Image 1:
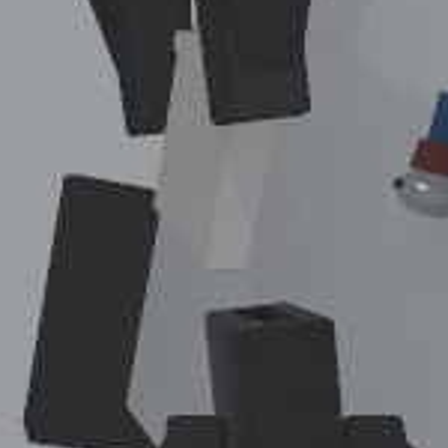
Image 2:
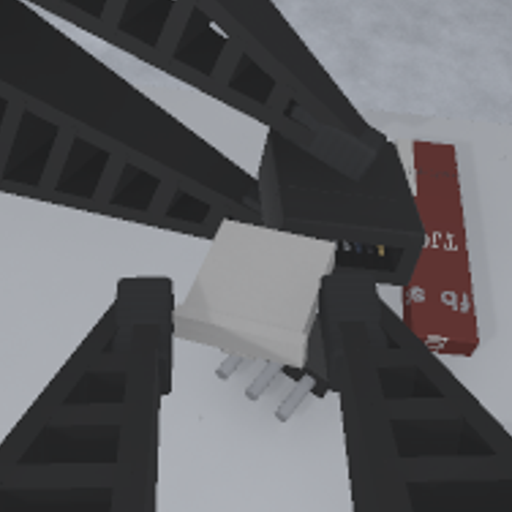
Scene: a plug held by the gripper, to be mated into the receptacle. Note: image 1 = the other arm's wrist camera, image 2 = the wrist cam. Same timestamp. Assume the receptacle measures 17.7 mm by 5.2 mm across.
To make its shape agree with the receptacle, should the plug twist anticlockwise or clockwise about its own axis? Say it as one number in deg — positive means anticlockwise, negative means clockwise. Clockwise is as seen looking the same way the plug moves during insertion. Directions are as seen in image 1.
-12

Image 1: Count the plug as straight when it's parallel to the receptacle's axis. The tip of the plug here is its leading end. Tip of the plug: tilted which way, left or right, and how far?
16° to the left

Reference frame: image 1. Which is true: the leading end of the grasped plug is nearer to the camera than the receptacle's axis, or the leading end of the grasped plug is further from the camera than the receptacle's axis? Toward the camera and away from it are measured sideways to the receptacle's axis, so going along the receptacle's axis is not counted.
Nearer

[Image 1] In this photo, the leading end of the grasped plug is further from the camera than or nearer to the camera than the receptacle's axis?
Nearer

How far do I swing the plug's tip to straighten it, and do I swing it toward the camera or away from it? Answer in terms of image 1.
18°, toward the camera

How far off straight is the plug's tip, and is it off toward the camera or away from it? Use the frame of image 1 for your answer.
18°, away from the camera
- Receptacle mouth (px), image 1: [264, 314]
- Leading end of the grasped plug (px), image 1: [196, 239]
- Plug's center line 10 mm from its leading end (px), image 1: [212, 149]
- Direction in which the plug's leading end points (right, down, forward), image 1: [-0.18, 0.88, 0.43]
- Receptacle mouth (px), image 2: [348, 254]
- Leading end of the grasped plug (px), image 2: [279, 240]
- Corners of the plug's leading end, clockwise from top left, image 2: [224, 217], [335, 241], [334, 262], [225, 238]
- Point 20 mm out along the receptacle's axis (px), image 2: [368, 339]
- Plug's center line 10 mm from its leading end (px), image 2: [258, 289]
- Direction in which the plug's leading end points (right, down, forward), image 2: [0.32, -0.68, 0.66]
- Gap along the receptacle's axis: 11 mm
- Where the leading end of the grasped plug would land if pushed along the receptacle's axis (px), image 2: [272, 197]
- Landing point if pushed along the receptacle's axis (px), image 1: [207, 337]
